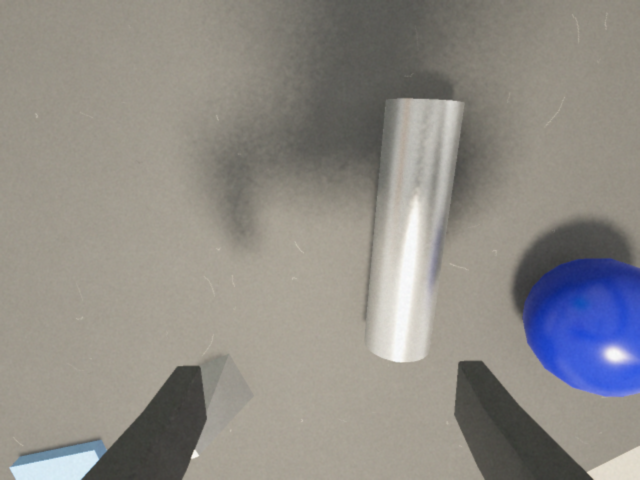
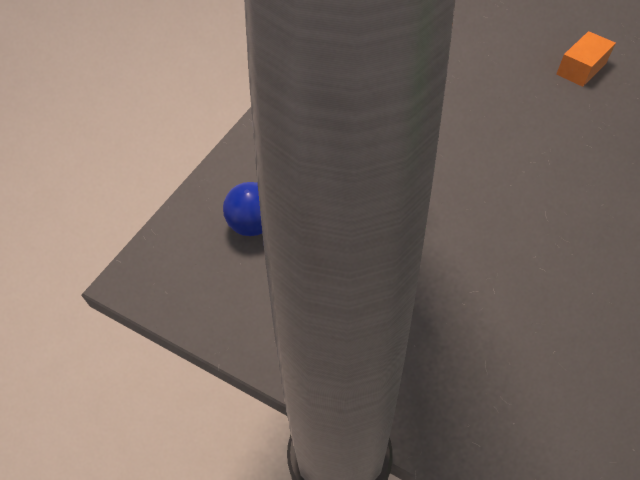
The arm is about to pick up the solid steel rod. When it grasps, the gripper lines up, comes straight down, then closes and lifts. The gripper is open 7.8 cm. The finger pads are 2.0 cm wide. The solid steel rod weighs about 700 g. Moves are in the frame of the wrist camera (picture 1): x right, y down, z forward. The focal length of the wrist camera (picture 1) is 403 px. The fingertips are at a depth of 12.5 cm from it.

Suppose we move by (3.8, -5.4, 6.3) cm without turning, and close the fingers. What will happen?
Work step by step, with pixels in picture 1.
Open fingertips: (323, 225) and (491, 221)
Their height above the table: 1.0 cm
Way in: clear.
The fingers overlap it by 2.2 cm from their tips.
Width at the pads: 3.2 cm
Once gripped, the pads press on it head-on.
Weight: about 700 g
Center of mass: (409, 233), 0.3 cm horizontally from the middle of where it's gripped
The pads can hold that.
Answer: It's held firmly, and lifts cleanly.
